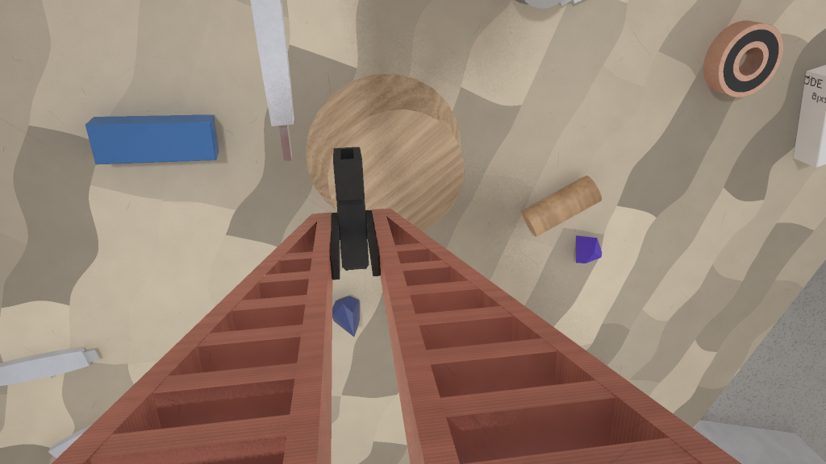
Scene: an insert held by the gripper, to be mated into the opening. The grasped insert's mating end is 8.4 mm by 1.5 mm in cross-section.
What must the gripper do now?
Tilt the insert's tail end 4° toward the viewer, pivoting on its leading end. Twist it 4° clockwise, as seen from its tail end. Move the insert 12 mm to the right and 2 mm away from the viewer. Then push it straight in.
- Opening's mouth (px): (347, 153)
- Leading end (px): (288, 158)
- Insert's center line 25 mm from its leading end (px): (270, 23)
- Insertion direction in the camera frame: [0.03, 0.93, 0.36]
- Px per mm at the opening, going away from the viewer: 1.1
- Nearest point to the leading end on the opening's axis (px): (347, 151)
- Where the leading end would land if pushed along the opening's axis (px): (288, 160)
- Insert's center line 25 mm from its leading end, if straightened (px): (272, 23)
